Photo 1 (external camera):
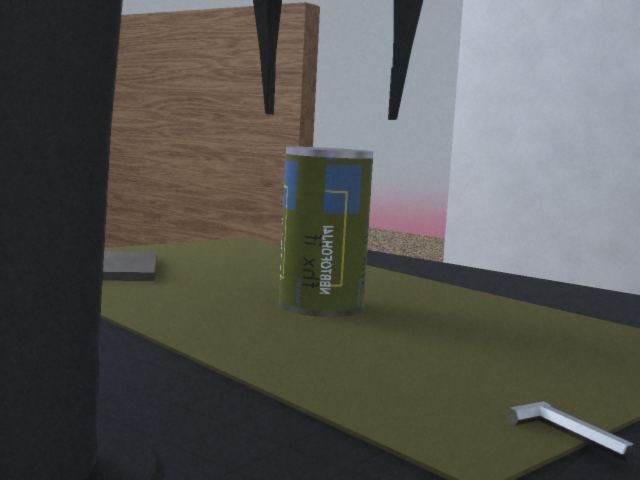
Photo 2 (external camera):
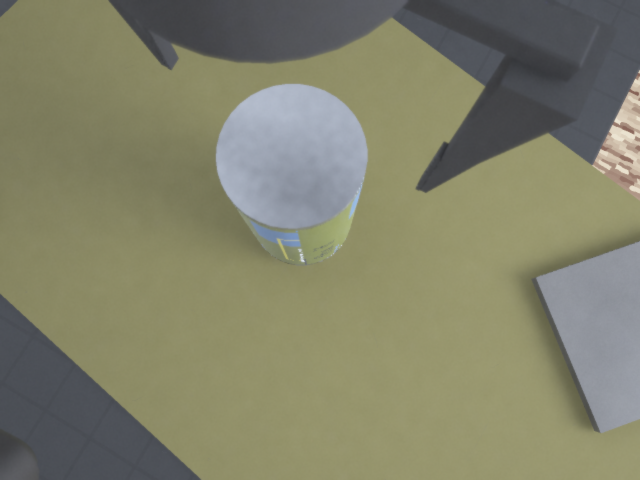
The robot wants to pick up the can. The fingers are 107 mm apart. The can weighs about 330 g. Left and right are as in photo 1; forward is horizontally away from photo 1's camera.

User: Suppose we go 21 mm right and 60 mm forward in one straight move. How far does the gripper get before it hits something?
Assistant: All the way
